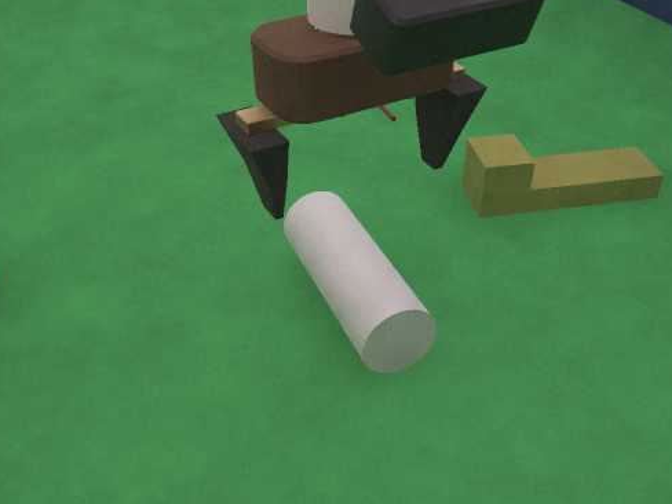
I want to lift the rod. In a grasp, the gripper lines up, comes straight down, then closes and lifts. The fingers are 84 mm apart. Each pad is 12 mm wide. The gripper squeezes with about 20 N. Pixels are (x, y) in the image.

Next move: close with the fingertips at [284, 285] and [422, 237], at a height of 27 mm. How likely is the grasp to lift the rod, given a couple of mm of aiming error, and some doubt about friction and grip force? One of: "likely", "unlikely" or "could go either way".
could go either way
